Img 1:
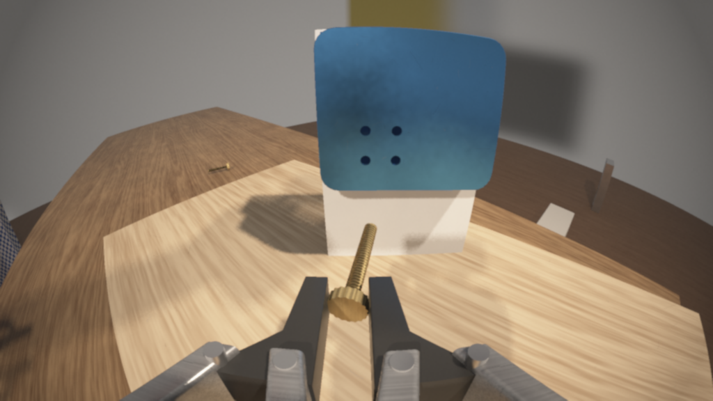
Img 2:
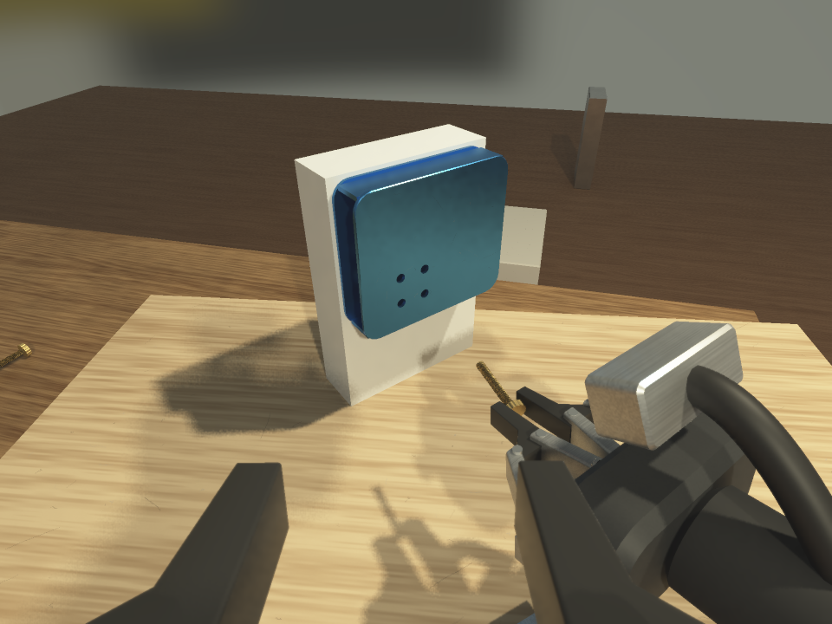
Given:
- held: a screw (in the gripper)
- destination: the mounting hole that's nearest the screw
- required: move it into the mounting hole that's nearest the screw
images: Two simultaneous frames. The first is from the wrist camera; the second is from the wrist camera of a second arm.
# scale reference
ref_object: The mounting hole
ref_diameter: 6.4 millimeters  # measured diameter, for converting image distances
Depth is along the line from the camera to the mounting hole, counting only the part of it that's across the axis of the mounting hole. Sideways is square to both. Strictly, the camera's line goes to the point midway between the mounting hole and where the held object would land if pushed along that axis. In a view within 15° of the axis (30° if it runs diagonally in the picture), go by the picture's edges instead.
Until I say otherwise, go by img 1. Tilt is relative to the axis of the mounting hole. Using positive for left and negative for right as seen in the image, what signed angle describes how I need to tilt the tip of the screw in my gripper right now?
13°
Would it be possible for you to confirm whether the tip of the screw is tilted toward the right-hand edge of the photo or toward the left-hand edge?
It is tilted toward the right-hand edge.
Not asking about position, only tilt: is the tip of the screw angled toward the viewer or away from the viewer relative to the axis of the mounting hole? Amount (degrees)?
toward, 4°
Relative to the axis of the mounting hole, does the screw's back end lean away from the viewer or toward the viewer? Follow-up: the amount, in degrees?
away, 4°
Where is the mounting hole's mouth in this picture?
(365, 160)
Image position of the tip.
(370, 227)
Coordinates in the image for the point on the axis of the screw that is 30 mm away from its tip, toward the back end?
(352, 289)
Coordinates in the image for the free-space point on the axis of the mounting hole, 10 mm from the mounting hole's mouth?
(365, 166)
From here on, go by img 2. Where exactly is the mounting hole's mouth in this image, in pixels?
(401, 303)
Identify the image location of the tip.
(479, 364)
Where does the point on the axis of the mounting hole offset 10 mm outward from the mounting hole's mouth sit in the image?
(410, 310)
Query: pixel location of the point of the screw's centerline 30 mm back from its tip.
(508, 402)
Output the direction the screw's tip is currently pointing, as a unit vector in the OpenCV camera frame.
[-0.40, -0.59, 0.70]
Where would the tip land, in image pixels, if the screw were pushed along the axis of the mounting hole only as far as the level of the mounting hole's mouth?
(401, 302)
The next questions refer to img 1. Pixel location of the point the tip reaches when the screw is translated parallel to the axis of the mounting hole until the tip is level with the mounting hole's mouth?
(365, 159)
